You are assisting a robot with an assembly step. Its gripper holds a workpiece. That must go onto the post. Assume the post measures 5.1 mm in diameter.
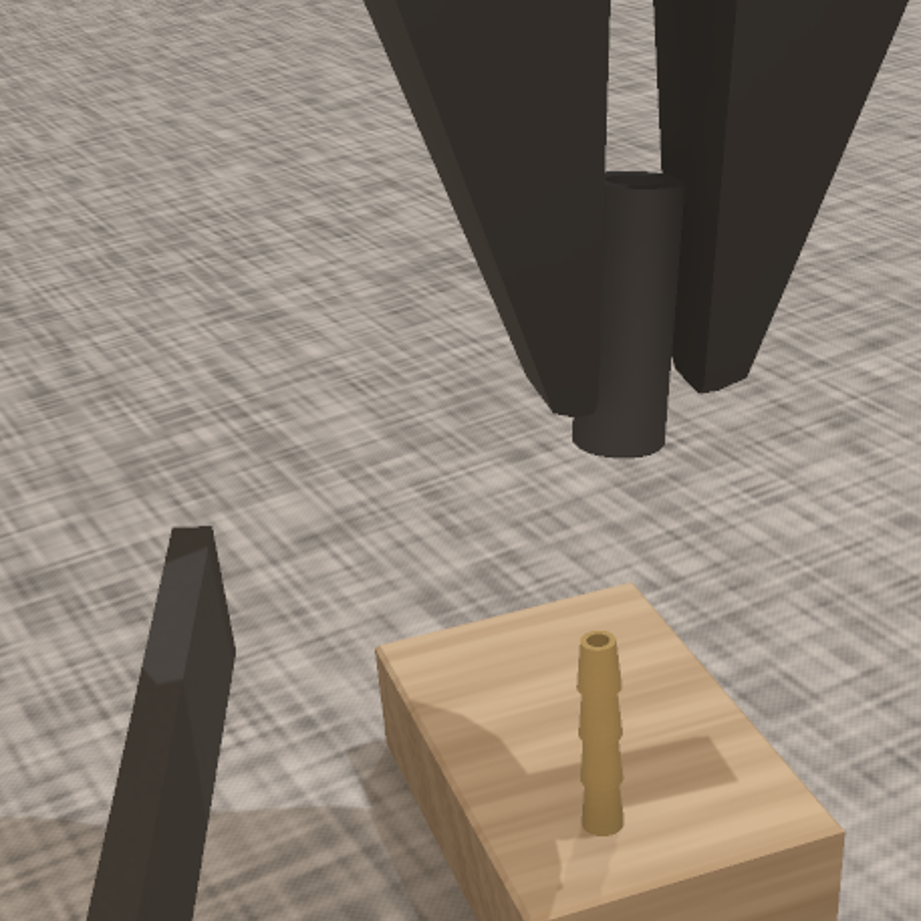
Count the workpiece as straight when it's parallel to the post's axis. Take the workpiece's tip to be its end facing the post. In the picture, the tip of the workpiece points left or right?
left

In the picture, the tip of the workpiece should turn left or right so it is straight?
right

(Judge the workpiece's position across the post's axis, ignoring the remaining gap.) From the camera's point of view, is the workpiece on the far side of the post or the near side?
The near side

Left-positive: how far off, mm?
-2.5 mm

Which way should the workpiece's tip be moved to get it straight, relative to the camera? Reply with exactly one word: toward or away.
away
